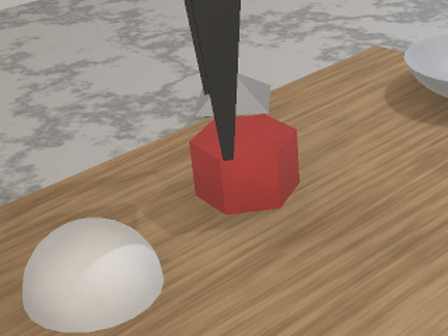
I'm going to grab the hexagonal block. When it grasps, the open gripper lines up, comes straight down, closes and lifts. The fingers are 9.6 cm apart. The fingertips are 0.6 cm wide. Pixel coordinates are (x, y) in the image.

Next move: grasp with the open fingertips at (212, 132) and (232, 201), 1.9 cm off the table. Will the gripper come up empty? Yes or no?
No
